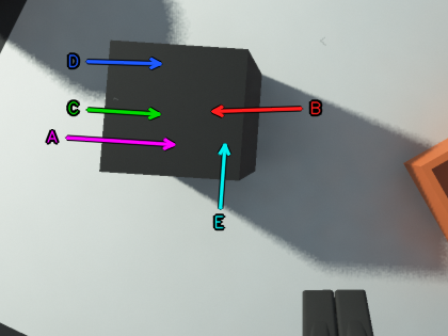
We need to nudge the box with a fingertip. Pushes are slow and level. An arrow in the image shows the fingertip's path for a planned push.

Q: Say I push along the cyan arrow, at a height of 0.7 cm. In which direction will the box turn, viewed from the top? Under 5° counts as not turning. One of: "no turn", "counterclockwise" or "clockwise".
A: counterclockwise
